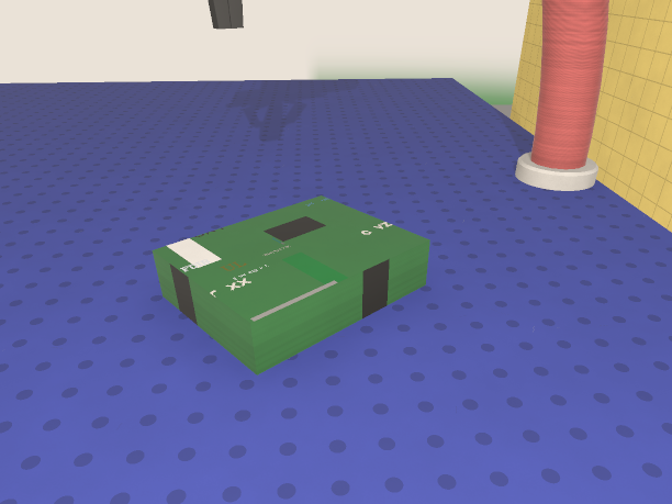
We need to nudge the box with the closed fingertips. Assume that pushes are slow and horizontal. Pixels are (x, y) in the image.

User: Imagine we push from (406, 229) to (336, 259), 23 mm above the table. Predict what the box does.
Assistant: It slides, and turns clockwise by about 10° (seen from above).

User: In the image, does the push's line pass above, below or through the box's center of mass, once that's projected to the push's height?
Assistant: Below it
